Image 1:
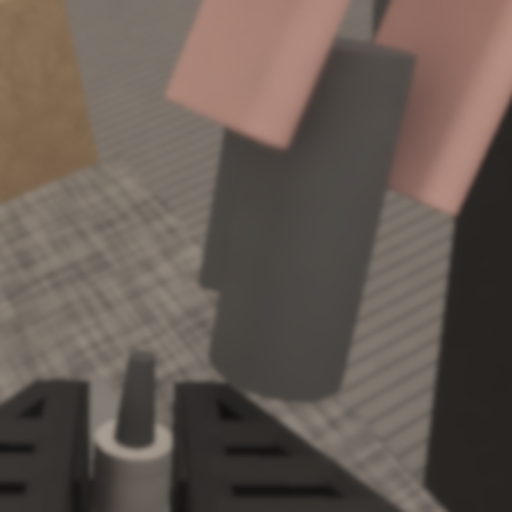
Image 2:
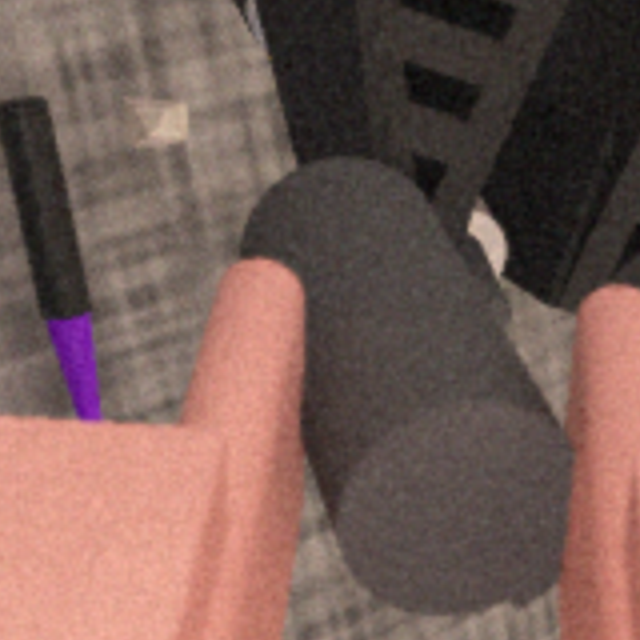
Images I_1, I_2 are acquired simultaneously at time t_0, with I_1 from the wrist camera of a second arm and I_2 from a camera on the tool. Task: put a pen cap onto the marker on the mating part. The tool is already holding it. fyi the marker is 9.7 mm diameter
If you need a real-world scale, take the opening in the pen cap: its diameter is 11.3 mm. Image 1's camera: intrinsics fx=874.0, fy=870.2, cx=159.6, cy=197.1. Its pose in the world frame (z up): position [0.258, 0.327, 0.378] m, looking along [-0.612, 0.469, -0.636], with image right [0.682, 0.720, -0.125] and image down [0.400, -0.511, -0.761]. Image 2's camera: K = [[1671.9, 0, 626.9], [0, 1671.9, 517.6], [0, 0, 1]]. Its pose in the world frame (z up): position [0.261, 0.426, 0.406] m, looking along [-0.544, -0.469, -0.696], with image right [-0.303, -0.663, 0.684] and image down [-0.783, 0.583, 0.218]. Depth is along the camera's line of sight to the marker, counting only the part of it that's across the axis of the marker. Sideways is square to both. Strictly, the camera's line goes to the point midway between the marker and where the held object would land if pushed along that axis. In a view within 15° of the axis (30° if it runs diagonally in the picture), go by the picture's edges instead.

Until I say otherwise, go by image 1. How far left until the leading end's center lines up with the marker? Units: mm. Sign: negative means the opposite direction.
+14
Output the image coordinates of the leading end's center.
[274, 368]
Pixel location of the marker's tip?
[141, 355]
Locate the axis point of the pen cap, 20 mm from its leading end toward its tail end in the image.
[310, 192]
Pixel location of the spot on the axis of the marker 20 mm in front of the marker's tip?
[158, 179]
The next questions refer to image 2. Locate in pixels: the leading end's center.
[340, 250]
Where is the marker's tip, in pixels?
[494, 316]
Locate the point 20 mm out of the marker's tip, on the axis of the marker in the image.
[583, 455]
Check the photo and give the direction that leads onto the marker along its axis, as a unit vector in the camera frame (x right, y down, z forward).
[-0.37, -0.57, 0.73]
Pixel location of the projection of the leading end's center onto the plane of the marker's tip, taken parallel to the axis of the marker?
[338, 246]
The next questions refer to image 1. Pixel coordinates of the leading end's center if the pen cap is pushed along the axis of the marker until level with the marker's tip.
[273, 373]
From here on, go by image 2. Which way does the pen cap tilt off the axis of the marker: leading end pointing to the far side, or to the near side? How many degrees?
Far side, 3°
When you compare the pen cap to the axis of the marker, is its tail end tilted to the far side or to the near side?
Near side
